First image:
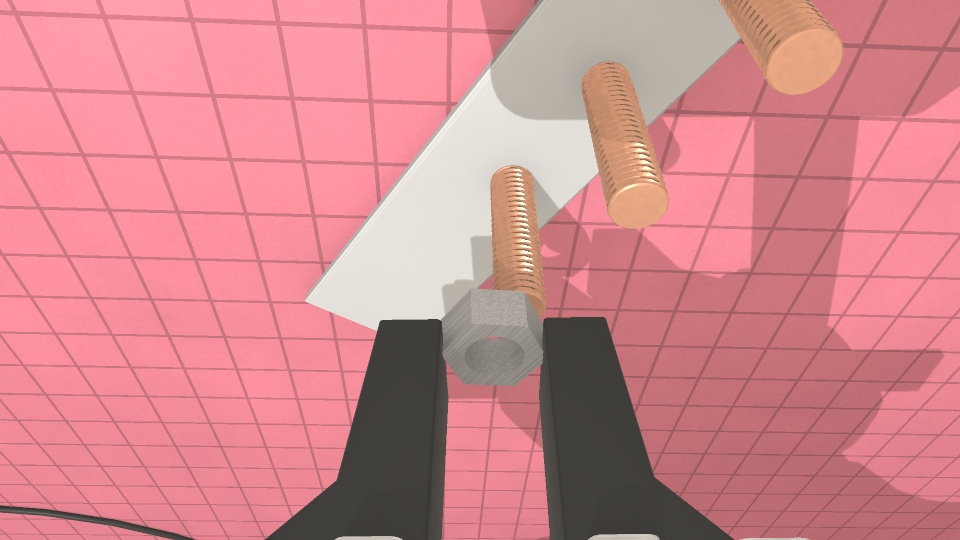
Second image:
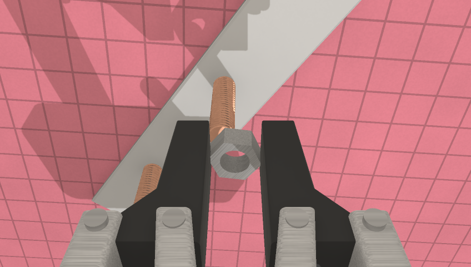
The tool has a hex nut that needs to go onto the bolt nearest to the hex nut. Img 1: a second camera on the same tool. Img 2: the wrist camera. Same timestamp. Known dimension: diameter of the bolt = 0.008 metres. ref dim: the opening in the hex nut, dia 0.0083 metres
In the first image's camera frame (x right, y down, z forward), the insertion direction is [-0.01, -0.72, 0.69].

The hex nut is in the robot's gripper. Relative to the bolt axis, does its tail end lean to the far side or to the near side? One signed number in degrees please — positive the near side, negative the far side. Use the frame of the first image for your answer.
3
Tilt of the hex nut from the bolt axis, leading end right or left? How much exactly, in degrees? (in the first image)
1 degree left
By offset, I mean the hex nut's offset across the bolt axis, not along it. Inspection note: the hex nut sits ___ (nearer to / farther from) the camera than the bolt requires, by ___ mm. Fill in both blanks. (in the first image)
Nearer to, 1.3 mm
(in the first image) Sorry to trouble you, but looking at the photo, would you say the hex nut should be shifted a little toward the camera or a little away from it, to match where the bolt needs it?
away
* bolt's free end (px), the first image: (520, 309)
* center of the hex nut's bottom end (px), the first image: (492, 320)
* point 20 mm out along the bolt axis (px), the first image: (528, 429)
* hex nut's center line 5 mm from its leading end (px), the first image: (493, 346)
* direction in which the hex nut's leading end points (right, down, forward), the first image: [-0.03, -0.68, 0.73]
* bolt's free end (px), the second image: (221, 136)
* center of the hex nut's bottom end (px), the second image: (235, 145)
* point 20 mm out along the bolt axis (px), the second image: (218, 183)
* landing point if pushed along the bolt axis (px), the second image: (235, 140)
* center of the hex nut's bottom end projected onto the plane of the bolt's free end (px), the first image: (492, 305)
